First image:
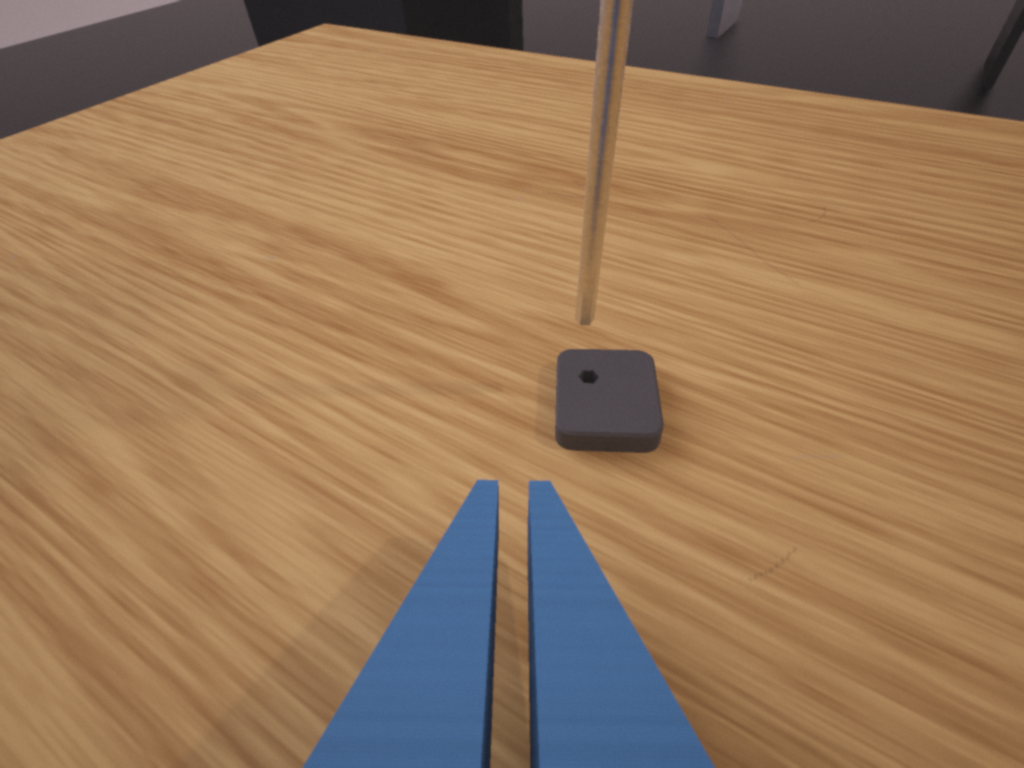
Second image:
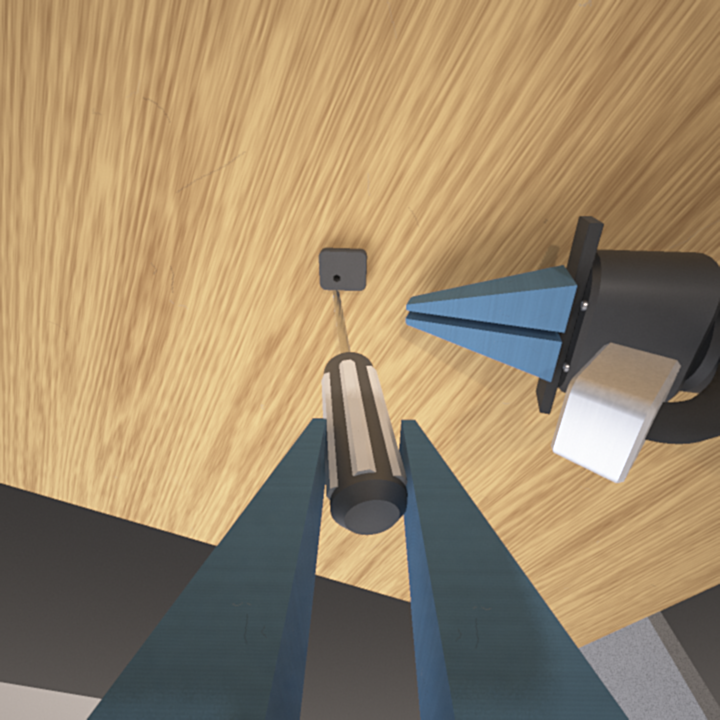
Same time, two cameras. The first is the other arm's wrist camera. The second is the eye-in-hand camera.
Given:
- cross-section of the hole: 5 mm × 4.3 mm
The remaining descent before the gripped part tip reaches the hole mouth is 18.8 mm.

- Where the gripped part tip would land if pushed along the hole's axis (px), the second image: (338, 281)
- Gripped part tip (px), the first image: (584, 319)
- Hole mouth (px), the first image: (589, 376)
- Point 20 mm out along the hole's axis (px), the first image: (594, 313)
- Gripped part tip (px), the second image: (336, 293)

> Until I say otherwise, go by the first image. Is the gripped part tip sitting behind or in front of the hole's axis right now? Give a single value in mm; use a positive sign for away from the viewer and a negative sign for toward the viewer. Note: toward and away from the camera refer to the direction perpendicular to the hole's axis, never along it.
-1
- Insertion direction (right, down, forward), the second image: [0.01, -0.53, 0.85]

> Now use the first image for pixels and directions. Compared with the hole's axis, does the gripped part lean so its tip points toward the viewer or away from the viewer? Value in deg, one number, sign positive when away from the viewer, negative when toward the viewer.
8

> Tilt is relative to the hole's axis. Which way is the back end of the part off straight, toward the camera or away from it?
Toward the camera, by 8°.
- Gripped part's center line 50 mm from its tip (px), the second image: (342, 333)
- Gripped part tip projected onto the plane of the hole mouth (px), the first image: (580, 379)

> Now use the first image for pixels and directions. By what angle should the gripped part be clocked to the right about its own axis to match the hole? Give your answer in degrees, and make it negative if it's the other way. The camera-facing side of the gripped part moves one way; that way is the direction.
-1
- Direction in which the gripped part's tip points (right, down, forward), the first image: [0.04, 0.59, 0.81]

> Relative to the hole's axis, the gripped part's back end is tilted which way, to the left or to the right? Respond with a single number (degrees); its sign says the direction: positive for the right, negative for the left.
1

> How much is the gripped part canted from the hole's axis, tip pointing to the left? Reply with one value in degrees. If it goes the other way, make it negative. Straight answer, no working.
1
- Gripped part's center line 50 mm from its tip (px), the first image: (607, 91)
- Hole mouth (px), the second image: (336, 278)
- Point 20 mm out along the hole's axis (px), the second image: (334, 290)
